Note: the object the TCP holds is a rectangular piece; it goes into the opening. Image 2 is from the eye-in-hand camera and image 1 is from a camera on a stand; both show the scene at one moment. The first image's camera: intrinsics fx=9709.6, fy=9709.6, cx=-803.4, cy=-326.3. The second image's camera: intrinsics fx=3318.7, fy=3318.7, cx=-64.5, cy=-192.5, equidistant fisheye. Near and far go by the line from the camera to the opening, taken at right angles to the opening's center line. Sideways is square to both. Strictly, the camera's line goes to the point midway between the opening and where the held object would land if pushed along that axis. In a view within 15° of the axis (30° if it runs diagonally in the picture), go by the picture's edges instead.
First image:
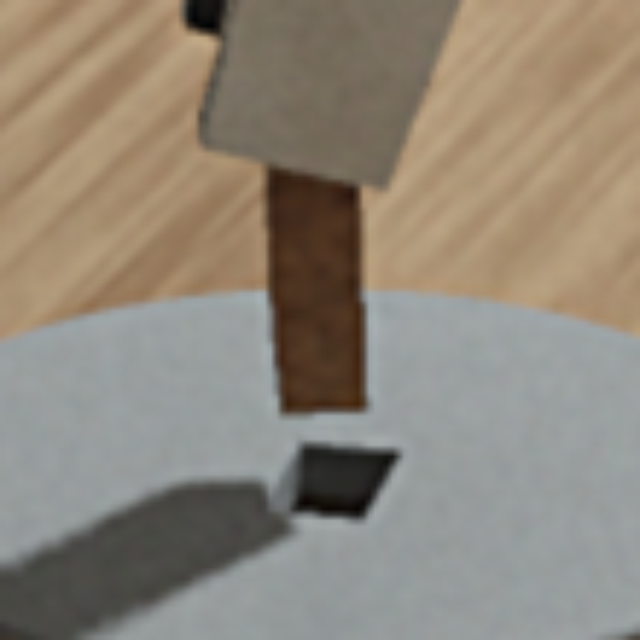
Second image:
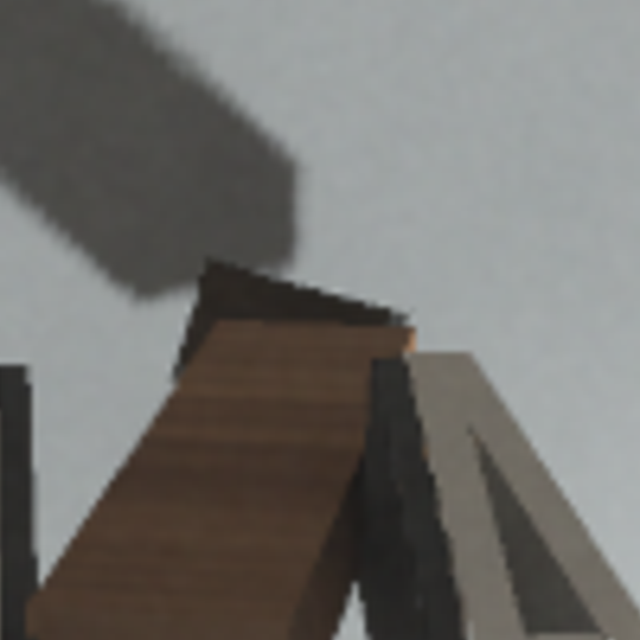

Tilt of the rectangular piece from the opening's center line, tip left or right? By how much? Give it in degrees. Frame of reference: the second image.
right, 13°

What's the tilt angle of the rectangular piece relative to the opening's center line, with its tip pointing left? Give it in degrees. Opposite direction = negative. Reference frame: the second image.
-13

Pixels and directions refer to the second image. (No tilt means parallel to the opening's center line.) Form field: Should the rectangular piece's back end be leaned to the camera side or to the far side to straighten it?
The back end should be leaned 7° to the far side.

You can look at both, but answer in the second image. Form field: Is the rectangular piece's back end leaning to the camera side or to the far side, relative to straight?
The back end leans 7° to the camera side.

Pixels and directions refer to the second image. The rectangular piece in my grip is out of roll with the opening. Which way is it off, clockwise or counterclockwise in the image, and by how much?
Counterclockwise, by 17°.

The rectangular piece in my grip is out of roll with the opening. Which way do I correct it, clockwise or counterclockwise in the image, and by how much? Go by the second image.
Clockwise, by 17°.

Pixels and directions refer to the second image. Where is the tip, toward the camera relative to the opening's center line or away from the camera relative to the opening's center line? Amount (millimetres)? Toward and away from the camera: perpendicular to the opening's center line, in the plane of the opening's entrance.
toward, 0.4 mm

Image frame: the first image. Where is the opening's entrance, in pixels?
[330, 480]

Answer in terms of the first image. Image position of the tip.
[318, 366]

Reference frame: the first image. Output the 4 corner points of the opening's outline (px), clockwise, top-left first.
[299, 441], [400, 451], [362, 519], [260, 509]

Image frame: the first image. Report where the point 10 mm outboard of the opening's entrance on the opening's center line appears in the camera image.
[328, 339]

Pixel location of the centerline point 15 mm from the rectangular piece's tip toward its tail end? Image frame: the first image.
[312, 183]

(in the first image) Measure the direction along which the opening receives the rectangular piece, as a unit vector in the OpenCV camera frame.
[0.05, 0.94, 0.33]

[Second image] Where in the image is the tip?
[315, 378]

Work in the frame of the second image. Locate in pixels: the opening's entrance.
[288, 346]

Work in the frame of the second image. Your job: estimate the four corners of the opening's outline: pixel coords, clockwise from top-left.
[208, 260], [406, 314], [367, 431], [170, 379]

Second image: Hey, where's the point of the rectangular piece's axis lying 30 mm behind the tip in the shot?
[221, 559]

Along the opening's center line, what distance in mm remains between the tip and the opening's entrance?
8.0 mm

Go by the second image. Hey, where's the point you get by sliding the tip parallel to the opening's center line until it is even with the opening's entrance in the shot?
[296, 334]

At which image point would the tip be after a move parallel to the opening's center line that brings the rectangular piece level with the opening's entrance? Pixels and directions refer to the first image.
[320, 477]

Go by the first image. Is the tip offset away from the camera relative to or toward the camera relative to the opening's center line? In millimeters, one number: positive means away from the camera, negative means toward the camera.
0.4
